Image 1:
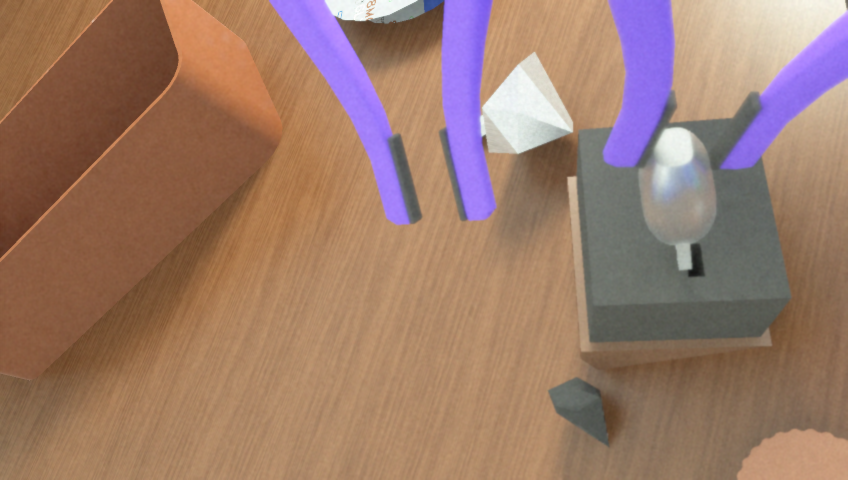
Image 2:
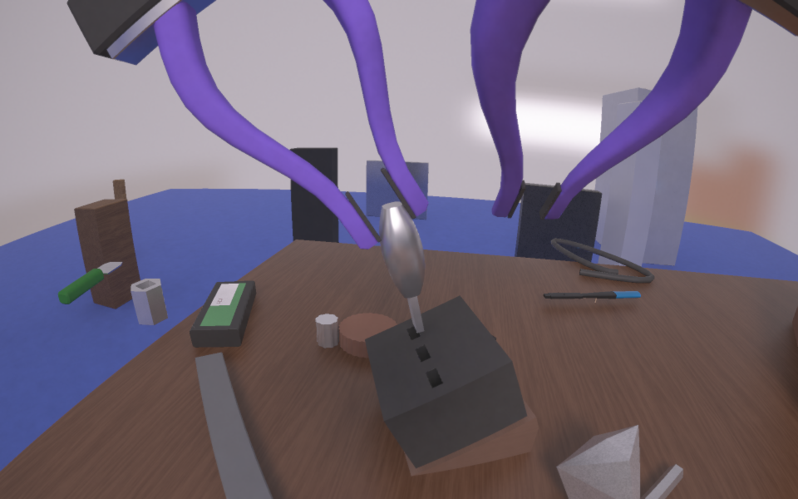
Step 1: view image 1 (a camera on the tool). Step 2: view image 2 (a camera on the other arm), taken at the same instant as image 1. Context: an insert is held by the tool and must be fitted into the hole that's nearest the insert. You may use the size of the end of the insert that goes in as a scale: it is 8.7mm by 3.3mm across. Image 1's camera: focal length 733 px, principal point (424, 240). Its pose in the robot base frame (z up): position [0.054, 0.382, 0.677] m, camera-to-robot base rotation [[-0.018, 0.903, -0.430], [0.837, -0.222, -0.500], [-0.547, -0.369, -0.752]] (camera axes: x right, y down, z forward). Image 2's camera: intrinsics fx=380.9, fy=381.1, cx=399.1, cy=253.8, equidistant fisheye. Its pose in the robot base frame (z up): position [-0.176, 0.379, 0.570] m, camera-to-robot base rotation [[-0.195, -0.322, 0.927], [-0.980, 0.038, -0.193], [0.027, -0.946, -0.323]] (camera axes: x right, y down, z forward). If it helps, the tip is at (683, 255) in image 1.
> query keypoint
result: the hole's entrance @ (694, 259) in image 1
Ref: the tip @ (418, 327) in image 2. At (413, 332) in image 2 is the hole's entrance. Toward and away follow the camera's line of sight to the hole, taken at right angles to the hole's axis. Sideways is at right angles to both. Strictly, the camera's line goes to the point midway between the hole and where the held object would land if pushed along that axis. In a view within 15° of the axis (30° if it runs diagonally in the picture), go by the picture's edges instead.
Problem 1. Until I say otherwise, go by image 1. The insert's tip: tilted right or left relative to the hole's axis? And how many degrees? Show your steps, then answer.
Tip at (683, 255)
50 mm back along its center line: (674, 165)
If it were straight, that would be at (717, 161)
The difference has a component of 39.0 px left
At about 4.83 px/mm, that's 39.0 / 4.83 = 8.1 mm
Its back end leans asin(8.1 / 50) = 9° that way, so its tip points right
Final answer: 9° right
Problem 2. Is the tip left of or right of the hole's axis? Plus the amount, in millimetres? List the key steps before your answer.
Tip at (683, 255), hole at (694, 259)
Gap along the axis ≈ 1.8 mm
Pushed straight in, it lands at (682, 258)
Its miss has a component of 11.7 px left
Scale that way ≈ 3.81 px/mm
Offset = 11.7 / 3.81 = 3.1 mm
Final answer: 3.1 mm left
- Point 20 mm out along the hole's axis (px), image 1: (707, 228)
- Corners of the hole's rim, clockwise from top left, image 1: (683, 244), (700, 243), (705, 276), (688, 276)
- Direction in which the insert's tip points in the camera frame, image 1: [0.34, 0.41, 0.85]
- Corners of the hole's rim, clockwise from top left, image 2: (406, 329), (415, 325), (420, 336), (411, 340)
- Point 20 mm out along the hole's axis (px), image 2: (397, 297)
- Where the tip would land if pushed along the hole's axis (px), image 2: (419, 330)
